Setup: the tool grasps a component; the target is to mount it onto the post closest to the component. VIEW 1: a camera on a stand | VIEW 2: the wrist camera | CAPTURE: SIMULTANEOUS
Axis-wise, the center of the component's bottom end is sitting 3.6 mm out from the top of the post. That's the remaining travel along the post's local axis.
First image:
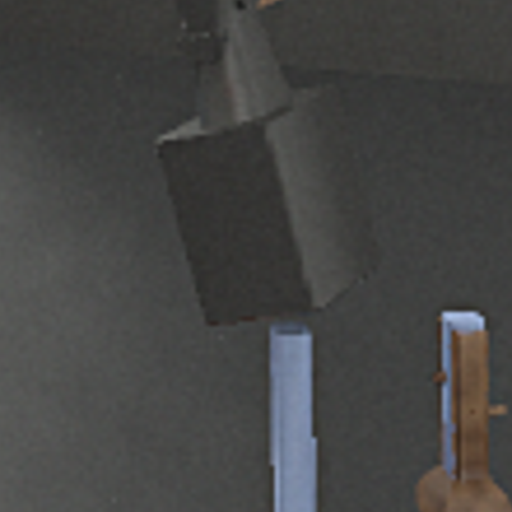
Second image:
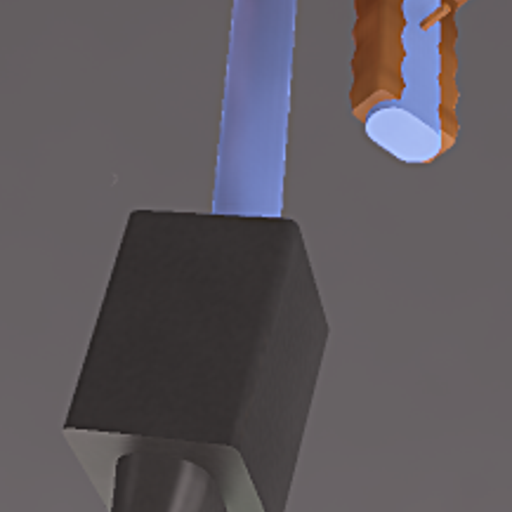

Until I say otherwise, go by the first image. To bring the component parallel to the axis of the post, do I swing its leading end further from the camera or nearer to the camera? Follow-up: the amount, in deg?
nearer, 1°
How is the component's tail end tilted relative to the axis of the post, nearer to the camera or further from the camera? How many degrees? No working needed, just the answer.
nearer, 1°
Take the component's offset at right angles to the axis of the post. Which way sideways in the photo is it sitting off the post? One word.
right
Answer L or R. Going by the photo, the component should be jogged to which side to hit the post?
L
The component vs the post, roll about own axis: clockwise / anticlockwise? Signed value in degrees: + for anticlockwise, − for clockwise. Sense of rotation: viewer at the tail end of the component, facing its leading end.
-39
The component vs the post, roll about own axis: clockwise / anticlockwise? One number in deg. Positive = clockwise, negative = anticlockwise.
39
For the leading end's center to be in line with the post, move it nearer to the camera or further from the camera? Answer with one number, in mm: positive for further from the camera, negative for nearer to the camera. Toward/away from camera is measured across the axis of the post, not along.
-1.9
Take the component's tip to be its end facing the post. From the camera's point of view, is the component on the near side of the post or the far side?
The far side.
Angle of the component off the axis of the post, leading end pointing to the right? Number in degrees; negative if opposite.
13
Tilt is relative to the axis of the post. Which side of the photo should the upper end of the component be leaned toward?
The right.
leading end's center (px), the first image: (295, 294)
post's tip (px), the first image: (290, 328)
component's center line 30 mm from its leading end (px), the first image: (229, 45)
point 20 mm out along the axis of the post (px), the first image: (285, 157)
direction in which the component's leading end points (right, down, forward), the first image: [0.23, 0.94, 0.24]
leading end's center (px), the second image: (232, 272)
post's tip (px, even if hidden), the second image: (242, 257)
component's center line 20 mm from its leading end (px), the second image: (178, 466)
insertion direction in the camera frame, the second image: [0.12, -0.83, 0.55]
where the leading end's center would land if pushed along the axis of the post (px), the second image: (235, 242)
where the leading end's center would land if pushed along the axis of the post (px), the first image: (296, 325)
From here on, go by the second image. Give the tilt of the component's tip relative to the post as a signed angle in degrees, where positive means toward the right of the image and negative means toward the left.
+9°
